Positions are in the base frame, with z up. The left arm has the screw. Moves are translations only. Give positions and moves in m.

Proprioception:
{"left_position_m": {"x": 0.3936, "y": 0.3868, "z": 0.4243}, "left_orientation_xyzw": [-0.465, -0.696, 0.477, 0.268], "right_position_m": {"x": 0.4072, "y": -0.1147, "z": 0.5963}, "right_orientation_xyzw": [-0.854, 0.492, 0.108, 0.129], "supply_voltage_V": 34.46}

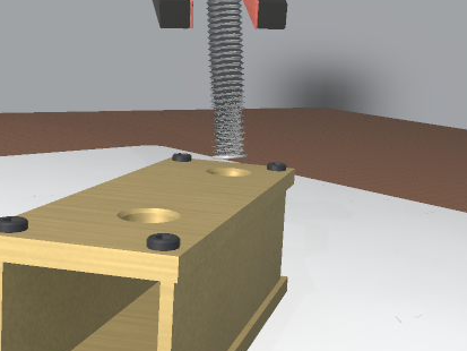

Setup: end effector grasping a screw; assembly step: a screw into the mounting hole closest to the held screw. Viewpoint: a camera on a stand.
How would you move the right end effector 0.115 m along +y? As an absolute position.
{"x": 0.4072, "y": 0.0003, "z": 0.5963}
